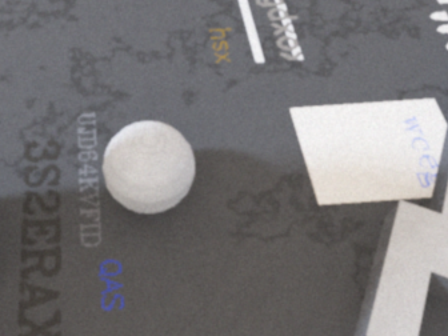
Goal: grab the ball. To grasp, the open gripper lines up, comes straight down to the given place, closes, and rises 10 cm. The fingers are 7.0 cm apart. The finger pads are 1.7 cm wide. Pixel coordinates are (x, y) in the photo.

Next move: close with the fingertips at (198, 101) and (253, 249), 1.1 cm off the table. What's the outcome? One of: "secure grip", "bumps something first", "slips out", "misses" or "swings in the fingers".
misses
